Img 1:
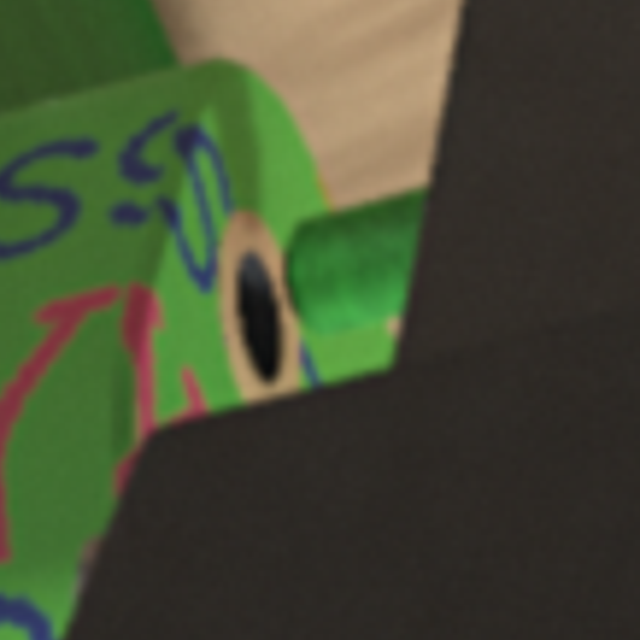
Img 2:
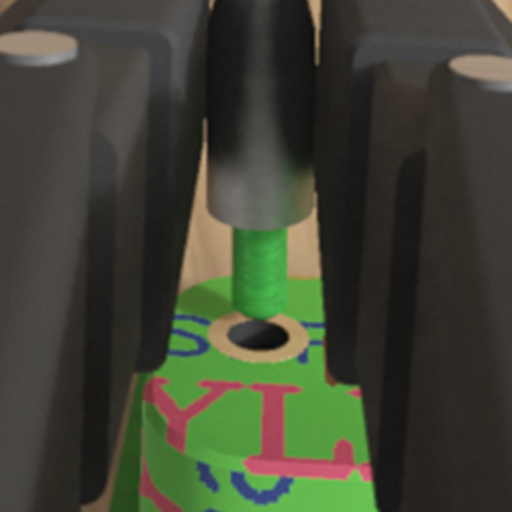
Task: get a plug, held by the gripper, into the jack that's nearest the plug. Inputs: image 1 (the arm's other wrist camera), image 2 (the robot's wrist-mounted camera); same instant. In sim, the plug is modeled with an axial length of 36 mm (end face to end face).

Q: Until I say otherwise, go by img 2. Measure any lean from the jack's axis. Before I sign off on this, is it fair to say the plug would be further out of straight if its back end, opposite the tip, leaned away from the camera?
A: No
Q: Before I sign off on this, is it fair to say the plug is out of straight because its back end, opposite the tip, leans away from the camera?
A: No
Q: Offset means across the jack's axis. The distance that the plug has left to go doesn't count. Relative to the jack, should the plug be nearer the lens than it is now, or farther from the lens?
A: Nearer
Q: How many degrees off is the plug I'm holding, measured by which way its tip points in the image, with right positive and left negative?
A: 2.4°
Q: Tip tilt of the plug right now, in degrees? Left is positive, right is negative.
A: -2.4°
